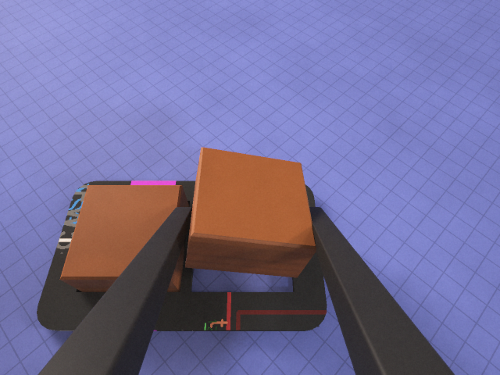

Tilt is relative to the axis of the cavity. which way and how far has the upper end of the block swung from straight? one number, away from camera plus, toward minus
+11°
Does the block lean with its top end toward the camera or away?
away
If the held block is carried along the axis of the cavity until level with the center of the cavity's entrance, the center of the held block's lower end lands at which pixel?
(242,242)
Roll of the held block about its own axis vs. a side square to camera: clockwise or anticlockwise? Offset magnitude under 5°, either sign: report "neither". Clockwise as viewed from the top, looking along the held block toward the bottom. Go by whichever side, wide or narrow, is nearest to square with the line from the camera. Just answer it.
Anticlockwise
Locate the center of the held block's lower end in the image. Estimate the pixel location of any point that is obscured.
(242,227)
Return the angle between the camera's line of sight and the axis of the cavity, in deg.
21
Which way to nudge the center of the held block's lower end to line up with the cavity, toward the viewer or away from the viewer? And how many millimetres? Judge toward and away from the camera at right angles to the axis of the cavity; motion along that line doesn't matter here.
0.3 mm toward
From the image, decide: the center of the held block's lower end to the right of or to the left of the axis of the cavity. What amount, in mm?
0.0 mm
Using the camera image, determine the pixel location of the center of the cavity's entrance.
(242,242)
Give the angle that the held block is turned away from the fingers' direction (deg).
63
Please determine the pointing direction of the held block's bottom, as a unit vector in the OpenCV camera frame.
[-0.23, 0.66, 0.72]
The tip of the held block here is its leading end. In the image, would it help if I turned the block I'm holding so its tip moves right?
Yes
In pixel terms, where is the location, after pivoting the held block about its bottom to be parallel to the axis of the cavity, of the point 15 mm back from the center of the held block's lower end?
(241,211)
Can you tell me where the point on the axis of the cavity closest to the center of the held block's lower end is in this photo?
(241,227)
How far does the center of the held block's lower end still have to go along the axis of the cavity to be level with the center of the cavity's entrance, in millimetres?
17.8 mm
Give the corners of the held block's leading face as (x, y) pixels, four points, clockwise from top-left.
(197,184), (284,196), (294,276), (187,266)
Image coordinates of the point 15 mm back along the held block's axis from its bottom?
(249,205)
